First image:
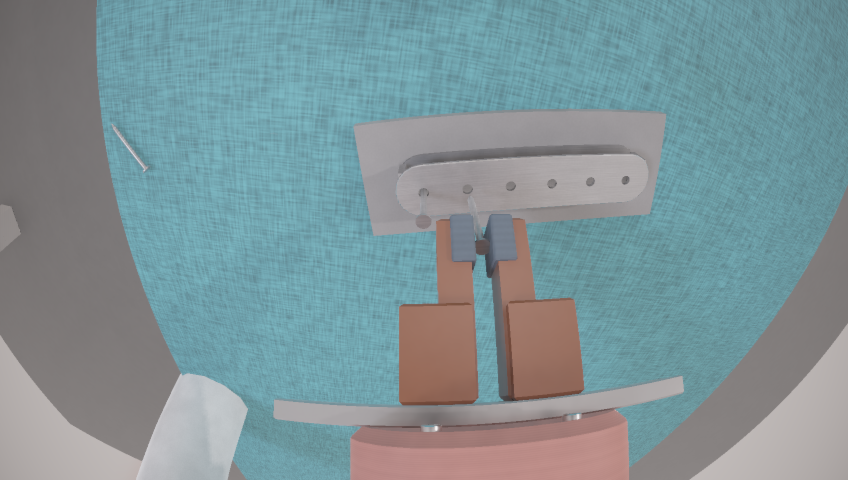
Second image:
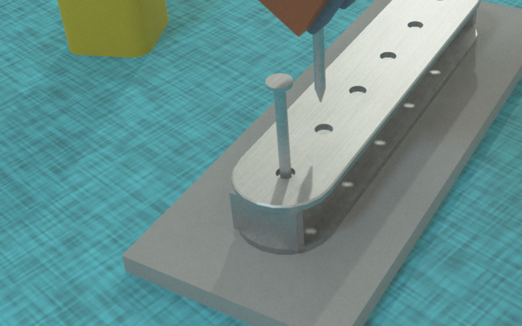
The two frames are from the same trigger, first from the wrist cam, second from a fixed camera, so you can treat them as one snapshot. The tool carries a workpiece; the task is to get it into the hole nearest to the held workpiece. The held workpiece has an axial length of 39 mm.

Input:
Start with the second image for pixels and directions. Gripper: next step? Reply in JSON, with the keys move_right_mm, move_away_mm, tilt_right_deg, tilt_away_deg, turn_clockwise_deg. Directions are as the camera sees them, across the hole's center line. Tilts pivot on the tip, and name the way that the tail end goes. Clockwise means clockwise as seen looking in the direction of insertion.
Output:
{"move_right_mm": 0.6, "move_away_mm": -0.4, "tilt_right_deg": 0, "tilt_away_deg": 0, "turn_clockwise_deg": 0}
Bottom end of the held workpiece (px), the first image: (469, 195)
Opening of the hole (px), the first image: (467, 189)
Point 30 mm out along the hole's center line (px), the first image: (476, 223)
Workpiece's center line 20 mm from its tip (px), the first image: (475, 219)
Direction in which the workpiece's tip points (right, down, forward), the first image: [0.01, -0.53, 0.85]
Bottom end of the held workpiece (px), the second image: (320, 102)
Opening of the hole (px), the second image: (323, 129)
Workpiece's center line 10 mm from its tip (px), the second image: (319, 66)
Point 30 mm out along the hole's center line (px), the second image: (320, 22)
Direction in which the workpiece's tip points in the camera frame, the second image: [0.07, 0.78, 0.62]
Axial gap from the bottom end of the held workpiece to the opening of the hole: 7.9 mm
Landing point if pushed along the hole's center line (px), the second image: (321, 128)
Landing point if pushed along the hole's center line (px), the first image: (467, 187)
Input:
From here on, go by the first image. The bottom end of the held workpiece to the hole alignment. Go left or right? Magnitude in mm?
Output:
0.2 mm left
